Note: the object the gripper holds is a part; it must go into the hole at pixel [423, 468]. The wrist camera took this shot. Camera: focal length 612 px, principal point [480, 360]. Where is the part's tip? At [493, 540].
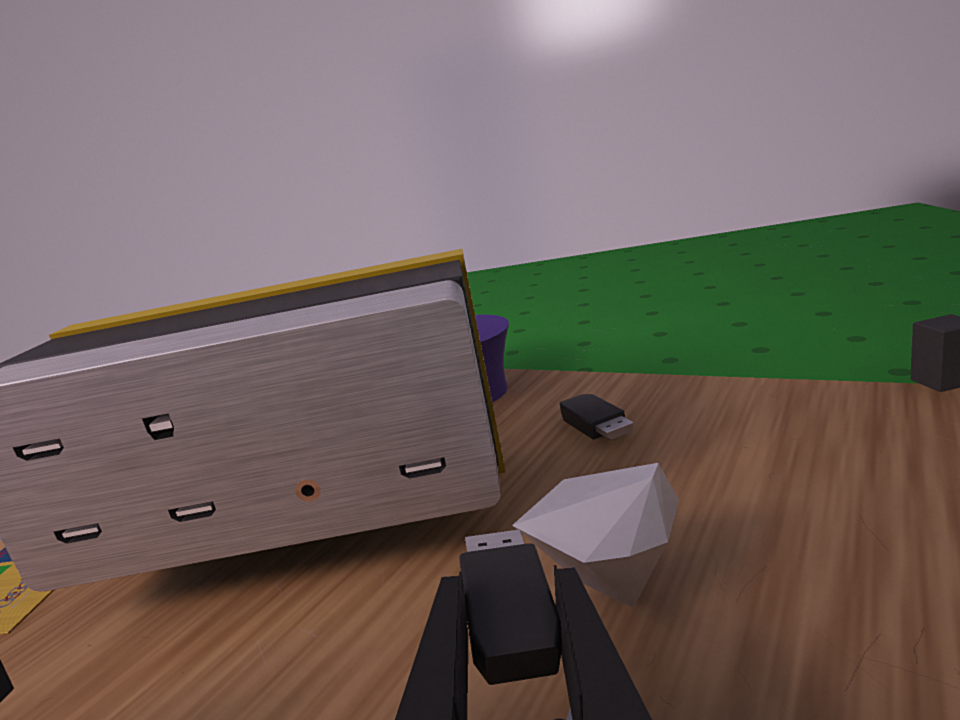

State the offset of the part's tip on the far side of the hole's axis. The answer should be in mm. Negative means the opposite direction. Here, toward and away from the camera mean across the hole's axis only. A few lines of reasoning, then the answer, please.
Leading end at [493, 540], hole at [423, 468]
Gap along the axis ≈ 37.9 mm
Pushed straight in, it lands at [484, 468]
Its miss has a component of 1.5 px farther from the camera
Scale that way ≈ 2.84 px/mm
Offset = 1.5 / 2.84 = 0.5 mm
Final answer: 0.5
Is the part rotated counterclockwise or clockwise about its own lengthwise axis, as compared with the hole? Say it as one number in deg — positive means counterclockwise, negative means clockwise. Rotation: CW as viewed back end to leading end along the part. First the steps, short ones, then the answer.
Across its leading end, its midline runs from [466, 543] to [519, 536]
Matched to the hole, that would run from [466, 546] to [519, 534]
So it's rolled about 6° clockwise
Final answer: -6
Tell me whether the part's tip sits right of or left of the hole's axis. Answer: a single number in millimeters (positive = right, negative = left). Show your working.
Leading end at [493, 540], hole at [423, 468]
Gap along the axis ≈ 37.9 mm
Pushed straight in, it lands at [484, 468]
Its miss has a component of 61.7 px right
Scale that way ≈ 3.18 px/mm
Offset = 61.7 / 3.18 = 19.4 mm
Final answer: 19.4
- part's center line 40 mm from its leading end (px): [521, 662]
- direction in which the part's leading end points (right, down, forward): [-0.12, -0.32, 0.94]
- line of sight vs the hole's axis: 29 degrees
